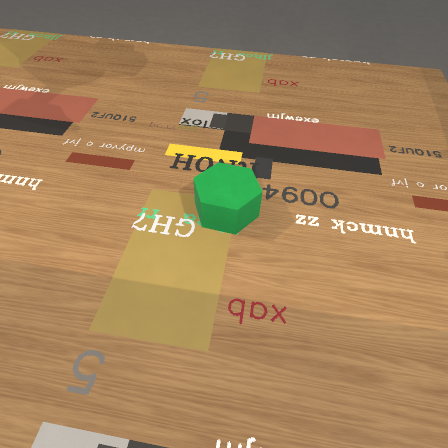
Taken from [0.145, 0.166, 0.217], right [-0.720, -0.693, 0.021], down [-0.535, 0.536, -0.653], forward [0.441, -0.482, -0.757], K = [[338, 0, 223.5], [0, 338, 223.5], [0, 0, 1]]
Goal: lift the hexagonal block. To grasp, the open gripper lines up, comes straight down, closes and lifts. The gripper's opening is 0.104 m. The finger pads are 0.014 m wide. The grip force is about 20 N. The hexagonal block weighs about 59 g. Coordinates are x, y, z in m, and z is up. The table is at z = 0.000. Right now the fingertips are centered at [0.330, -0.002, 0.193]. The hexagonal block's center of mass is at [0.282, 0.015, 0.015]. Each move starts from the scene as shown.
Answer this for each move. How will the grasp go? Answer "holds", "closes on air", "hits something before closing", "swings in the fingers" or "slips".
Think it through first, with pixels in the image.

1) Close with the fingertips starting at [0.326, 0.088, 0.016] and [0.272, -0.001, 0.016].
Open fingertips: [123, 215] and [247, 193]
Their height above the table: 0.016 m
Way in: a finger hits the hexagonal block at [253, 174].
Answer: hits something before closing

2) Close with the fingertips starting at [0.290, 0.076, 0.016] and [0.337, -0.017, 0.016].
Open fingertips: [164, 230] and [208, 151]
Their height above the table: 0.016 m
Way in: clear.
The fingers overlap it by 0.013 m from their tips.
They meet a corner or a slope.
That's too steep for friction to hold.
Answer: slips
